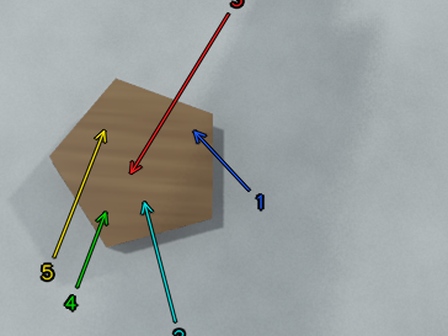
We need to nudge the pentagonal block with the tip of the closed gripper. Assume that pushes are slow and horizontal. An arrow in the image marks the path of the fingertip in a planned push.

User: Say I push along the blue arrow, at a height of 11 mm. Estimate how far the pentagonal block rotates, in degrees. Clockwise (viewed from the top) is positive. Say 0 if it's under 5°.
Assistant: -23
